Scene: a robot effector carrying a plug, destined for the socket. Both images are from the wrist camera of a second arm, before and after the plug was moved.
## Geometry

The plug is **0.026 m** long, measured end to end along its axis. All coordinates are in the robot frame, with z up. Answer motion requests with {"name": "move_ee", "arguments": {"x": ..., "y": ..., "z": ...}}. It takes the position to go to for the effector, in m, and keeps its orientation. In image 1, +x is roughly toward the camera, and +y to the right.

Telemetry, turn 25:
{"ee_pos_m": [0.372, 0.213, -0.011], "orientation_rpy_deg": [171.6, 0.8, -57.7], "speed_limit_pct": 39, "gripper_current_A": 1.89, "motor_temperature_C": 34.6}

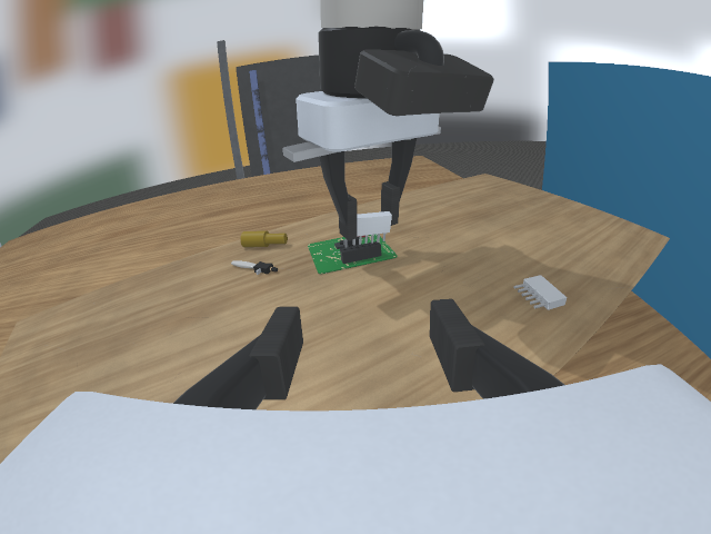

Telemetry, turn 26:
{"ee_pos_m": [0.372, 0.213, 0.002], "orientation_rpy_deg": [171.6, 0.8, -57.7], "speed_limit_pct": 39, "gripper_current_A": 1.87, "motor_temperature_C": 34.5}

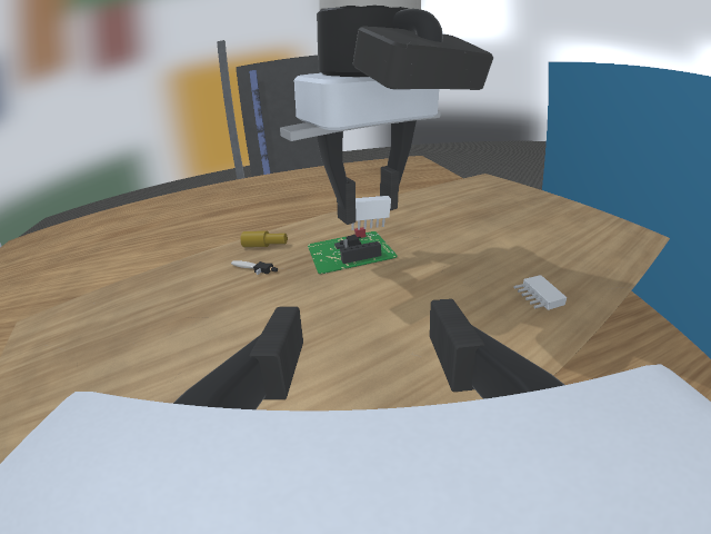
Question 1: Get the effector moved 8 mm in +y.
{"name": "move_ee", "arguments": {"x": 0.372, "y": 0.221, "z": 0.002}}
